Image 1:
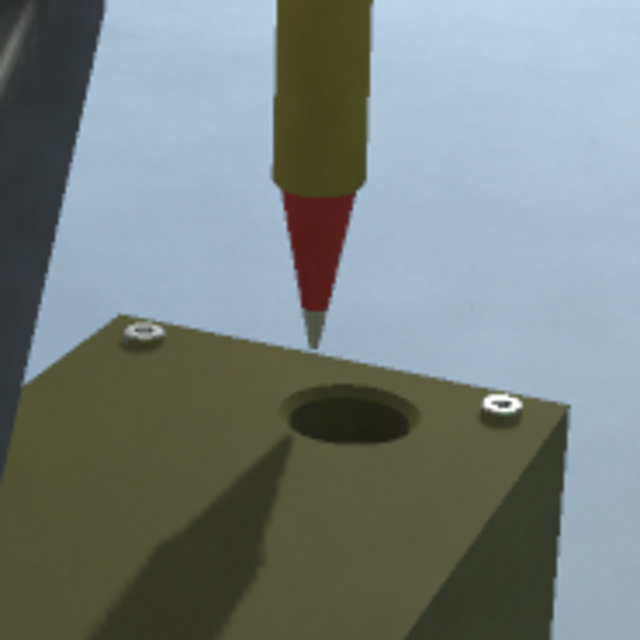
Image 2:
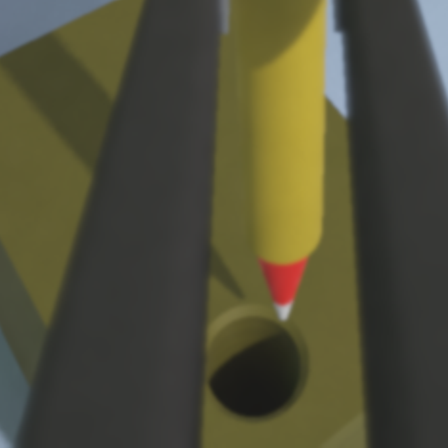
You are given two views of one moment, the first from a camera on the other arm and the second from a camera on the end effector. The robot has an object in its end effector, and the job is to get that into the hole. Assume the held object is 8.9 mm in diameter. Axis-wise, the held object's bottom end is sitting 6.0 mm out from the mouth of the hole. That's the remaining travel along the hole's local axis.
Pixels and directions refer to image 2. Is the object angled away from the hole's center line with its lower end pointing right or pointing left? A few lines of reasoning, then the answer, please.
Lower end at x=282, y=316
50 mm back along its center line: x=280, y=22
If it were straight, that would be at x=307, y=47
The difference has a component of 27.9 px left
At about 10.37 px/mm, that's 27.9 / 10.37 = 2.7 mm
Its top leans asin(2.7 / 50) = 3° that way, so its lower end points right
So: right
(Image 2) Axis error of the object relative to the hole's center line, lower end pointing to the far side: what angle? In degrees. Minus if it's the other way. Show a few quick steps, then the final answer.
If it were straight, the object would be seen about 27° from end-on
It's seen about 30° from end-on
Its top leans 30 - 27 = 3° to the far side, so its lower end points to the near side
So: -3
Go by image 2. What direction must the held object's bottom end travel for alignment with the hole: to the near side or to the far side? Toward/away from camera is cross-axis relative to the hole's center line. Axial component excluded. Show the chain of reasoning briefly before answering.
Image 2: lower end at x=282, y=316, hole at x=253, y=361
Image 1: lower end at x=313, y=347, hole at x=349, y=413
Let g be the gap along the axis, d the offset away from image 2's camera, and s the offset to the right in image 2
s ≈ 3.2 mm
In image 2 it looks 4.9 mm out along the axis: 0.42 g + 0.91 d - 0.02 s = 4.9
In image 1 it looks 6.1 mm out along the axis: 0.91 g - 0.21 d + 0.36 s = 6.1
Solving: g = 6.1 mm, d = 2.7 mm
So: near side
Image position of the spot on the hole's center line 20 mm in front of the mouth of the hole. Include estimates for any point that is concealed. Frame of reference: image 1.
x=361, y=217
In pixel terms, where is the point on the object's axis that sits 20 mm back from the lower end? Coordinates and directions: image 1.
x=319, y=155
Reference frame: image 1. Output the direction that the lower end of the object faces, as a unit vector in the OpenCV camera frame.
[-0.04, 0.96, 0.27]
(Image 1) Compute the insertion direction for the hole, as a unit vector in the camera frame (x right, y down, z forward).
[-0.06, 0.98, 0.20]
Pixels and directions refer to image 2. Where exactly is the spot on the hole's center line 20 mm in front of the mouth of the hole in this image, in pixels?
x=258, y=273
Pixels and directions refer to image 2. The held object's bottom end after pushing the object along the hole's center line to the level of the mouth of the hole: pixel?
x=280, y=341
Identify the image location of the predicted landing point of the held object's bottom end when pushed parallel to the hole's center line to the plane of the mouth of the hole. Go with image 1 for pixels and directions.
x=310, y=405
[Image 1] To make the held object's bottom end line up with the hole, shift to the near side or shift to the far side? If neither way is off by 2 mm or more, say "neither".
neither
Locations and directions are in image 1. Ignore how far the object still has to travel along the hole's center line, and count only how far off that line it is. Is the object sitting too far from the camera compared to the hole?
Yes
